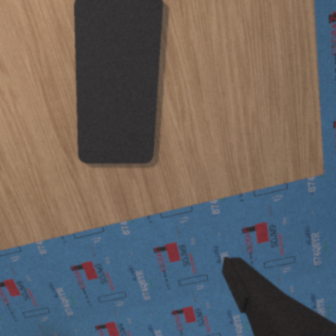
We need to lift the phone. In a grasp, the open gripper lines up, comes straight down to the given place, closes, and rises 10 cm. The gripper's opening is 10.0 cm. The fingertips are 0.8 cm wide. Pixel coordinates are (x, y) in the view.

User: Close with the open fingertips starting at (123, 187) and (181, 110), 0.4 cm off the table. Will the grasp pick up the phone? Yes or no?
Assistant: No
